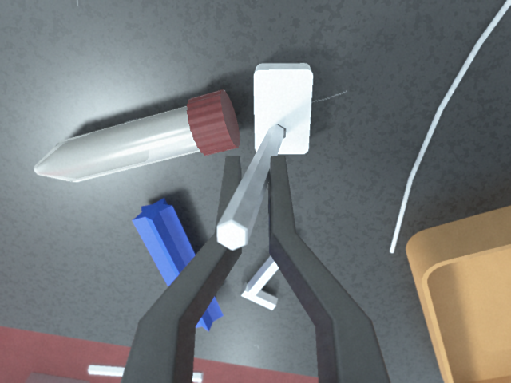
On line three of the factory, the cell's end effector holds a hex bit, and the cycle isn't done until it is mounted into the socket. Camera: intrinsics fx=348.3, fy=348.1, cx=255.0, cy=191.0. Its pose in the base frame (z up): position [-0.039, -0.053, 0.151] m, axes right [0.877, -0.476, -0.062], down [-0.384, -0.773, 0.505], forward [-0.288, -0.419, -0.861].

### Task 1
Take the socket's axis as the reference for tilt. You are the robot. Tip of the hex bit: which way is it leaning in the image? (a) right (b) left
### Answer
a
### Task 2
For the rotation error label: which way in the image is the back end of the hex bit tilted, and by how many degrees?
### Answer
Left, 6°
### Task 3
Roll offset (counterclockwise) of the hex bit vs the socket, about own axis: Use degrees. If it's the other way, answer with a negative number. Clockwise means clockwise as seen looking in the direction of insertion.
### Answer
-1
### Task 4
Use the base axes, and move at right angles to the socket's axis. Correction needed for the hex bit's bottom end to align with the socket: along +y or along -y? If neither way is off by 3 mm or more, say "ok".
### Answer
ok
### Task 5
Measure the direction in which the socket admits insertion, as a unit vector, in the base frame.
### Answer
[0.00, 0.00, -1.00]
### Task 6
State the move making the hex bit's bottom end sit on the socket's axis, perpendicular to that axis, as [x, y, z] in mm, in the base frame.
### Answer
[0.4, -0.6, 0.0]
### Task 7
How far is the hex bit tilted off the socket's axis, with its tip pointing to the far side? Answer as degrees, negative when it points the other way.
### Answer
6
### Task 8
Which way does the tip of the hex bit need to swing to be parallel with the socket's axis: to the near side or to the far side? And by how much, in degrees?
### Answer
6° to the near side
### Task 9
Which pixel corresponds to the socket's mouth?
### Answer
(277, 133)
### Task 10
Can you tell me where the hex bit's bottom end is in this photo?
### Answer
(276, 132)
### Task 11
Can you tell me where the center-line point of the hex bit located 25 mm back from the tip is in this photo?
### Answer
(268, 150)
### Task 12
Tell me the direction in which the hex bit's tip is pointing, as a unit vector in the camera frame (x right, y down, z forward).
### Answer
[0.16, -0.40, 0.90]
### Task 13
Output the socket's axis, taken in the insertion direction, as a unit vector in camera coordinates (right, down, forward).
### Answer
[0.06, -0.50, 0.86]
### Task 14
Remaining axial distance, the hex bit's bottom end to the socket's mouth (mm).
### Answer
0.6 mm
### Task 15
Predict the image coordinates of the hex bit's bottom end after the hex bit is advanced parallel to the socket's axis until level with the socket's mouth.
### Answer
(276, 132)
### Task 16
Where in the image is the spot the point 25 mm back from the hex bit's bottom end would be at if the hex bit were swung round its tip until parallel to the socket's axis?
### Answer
(275, 158)
